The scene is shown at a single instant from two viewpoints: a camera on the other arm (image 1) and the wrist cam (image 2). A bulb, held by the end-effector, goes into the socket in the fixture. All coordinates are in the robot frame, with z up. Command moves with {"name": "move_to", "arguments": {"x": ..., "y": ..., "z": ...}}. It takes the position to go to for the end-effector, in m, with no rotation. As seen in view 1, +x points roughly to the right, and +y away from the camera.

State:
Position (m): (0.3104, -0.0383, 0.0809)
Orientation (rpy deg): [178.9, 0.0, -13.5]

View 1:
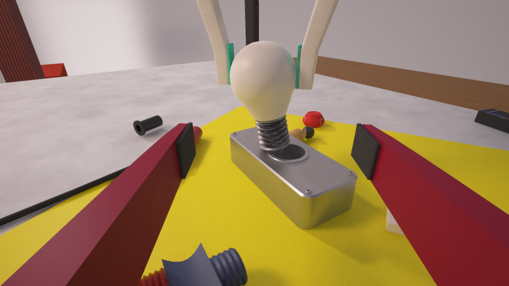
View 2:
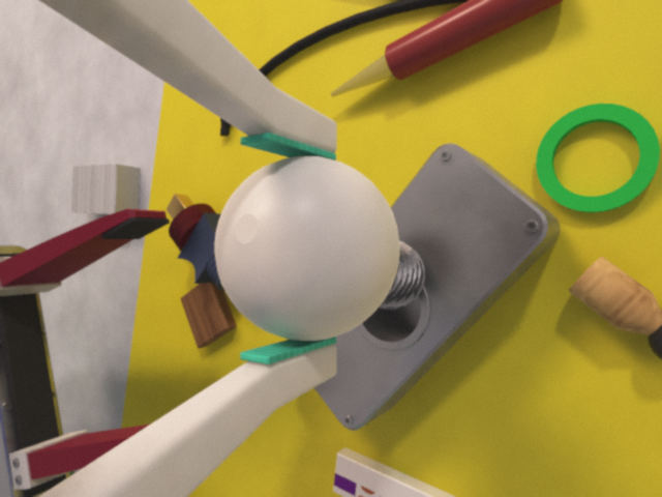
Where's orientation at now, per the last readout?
[178.9, 0.0, -13.5]
